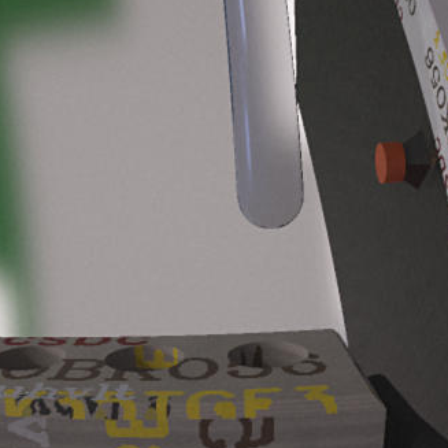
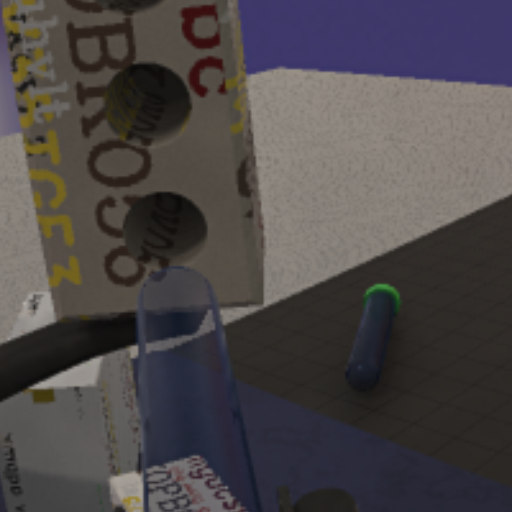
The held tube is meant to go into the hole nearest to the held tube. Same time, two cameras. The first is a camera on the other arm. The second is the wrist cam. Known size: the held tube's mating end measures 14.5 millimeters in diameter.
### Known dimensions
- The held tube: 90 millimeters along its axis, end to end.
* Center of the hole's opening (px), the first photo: [267, 353]
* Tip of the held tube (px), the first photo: [272, 228]
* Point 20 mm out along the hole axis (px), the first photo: [265, 263]
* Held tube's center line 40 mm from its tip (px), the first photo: [259, 49]
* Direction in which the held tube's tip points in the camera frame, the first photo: [0.04, 1.00, -0.03]
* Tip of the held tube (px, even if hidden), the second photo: [175, 291]
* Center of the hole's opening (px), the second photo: [165, 232]
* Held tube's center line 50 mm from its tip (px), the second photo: [192, 428]
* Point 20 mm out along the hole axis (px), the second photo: [155, 269]
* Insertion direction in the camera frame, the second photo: [0.03, -0.29, 0.96]
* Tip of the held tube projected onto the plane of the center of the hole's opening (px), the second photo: [186, 238]
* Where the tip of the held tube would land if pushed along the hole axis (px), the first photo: [274, 347]

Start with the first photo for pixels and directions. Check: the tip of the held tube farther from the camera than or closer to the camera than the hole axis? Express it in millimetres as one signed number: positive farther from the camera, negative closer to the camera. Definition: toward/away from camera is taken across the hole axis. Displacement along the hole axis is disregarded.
+4.3

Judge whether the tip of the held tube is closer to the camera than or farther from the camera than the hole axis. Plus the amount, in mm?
Farther, 4.3 mm

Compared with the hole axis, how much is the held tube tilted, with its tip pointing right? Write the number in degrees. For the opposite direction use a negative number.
+1

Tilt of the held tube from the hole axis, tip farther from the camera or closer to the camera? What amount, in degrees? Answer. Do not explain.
Closer, 8 deg

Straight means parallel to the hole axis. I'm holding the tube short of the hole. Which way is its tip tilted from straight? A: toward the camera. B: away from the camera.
A

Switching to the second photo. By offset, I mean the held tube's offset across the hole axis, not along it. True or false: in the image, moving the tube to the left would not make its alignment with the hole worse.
True

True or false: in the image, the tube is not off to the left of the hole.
True
